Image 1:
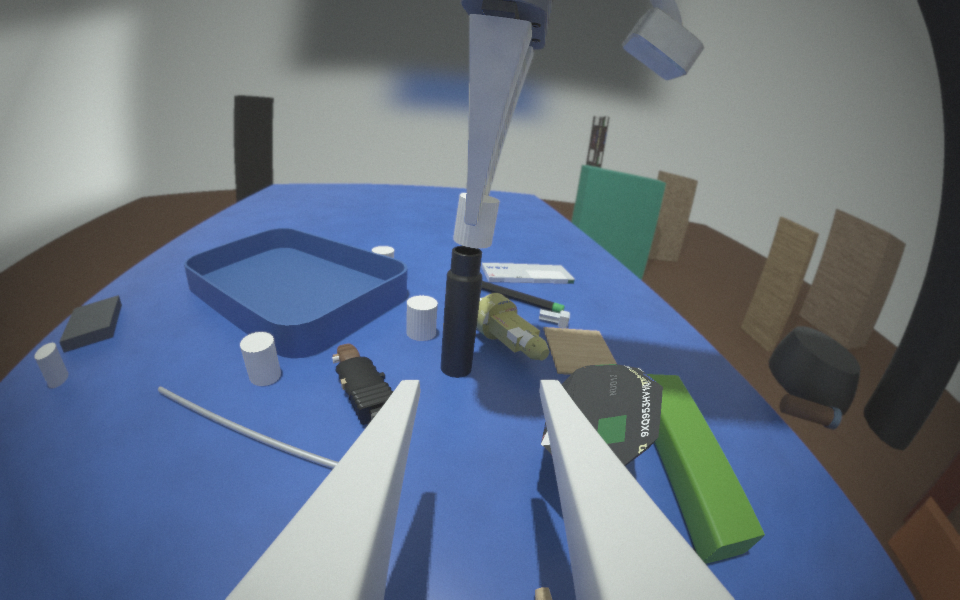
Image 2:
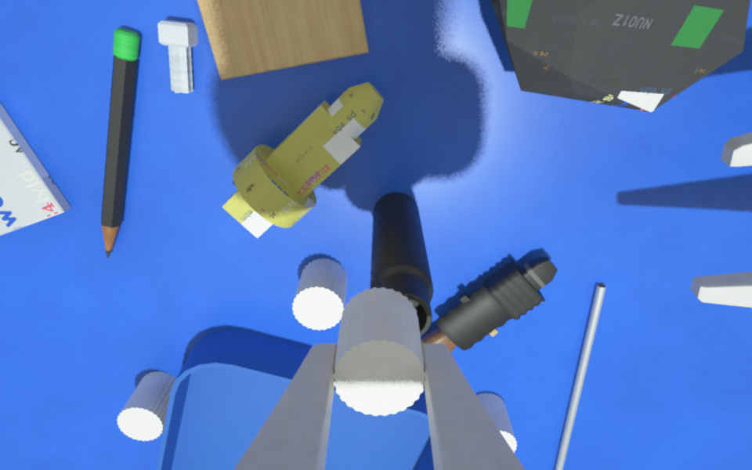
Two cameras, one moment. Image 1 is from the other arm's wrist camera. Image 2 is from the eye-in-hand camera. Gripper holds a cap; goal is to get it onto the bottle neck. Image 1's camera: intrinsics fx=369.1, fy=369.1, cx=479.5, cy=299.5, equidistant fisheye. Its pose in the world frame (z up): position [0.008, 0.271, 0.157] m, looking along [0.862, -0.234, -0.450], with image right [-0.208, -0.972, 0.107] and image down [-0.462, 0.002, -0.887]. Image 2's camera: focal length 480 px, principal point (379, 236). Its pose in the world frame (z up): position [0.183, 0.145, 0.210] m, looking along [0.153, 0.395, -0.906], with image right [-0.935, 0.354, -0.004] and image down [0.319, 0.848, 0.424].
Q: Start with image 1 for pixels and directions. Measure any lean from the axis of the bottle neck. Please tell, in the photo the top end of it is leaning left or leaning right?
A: right
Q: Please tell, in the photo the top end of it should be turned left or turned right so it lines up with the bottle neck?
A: left
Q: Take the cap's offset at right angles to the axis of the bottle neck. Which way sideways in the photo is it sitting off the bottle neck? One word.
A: right
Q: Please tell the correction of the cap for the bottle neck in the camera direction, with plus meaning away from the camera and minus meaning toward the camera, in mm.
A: -7 mm
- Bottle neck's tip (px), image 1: (467, 250)
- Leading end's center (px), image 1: (472, 241)
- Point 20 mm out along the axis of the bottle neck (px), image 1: (470, 217)
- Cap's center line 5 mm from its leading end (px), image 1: (473, 233)
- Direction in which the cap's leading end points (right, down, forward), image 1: [-0.16, 0.87, 0.46]
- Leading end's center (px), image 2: (379, 321)
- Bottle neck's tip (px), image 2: (403, 318)
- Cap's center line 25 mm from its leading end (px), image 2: (379, 374)
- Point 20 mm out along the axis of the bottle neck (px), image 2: (406, 361)
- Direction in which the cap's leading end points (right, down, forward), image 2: [0.00, -0.37, 0.93]
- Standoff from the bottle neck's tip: 4 mm
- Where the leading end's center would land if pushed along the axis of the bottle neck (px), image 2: (379, 314)
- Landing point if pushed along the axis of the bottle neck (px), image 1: (471, 246)
